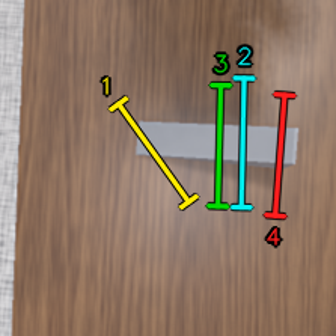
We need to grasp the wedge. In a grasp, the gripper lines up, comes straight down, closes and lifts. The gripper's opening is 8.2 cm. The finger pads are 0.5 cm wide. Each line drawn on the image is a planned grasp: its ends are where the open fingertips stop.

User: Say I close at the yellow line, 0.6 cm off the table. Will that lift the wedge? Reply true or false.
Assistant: false
